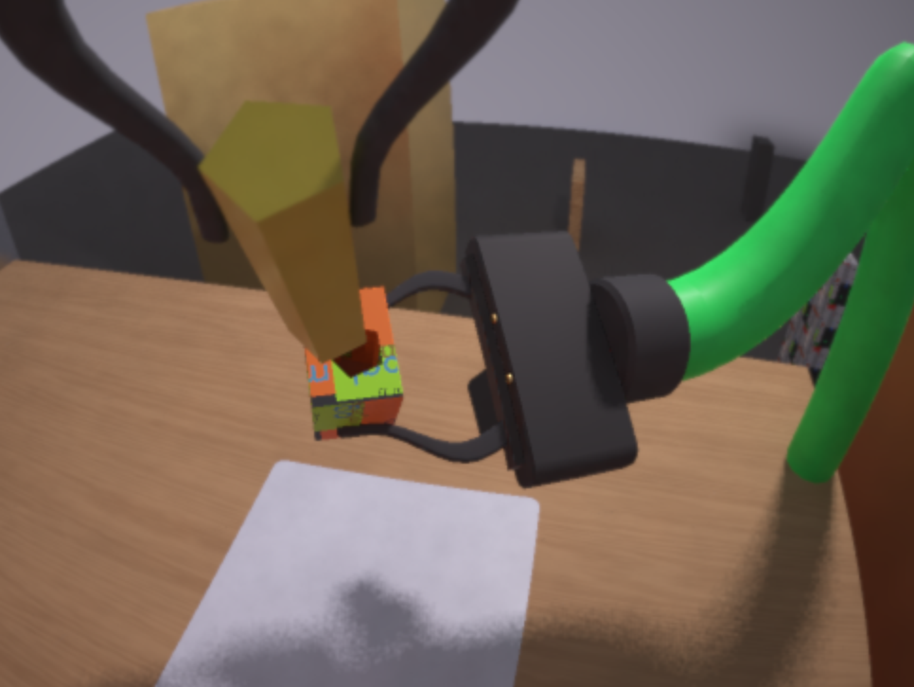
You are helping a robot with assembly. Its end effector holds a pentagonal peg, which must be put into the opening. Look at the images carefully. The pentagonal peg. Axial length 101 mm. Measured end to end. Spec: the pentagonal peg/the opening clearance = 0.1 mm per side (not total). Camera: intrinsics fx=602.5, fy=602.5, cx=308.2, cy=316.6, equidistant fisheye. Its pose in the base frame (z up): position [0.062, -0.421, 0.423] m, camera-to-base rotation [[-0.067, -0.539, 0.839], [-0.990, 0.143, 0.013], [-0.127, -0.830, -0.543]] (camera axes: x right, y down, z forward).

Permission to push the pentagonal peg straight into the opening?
Not yet. Swing the pentagonal peg's back end 4.6° right and 8.9° away from the camera, pivoting on its tip. Shift the pentagonal peg 10.4 mm right and 21.7 mm away from the camera. Then push it straight in.
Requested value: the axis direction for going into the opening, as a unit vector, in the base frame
[0.51, 0.04, -0.86]
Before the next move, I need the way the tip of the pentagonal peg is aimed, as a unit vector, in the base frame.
[0.62, -0.07, -0.78]
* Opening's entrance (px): (355, 350)
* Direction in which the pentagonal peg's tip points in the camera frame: [0.13, 0.31, 0.94]
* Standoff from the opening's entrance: 70.8 mm
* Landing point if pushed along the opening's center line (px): (330, 394)
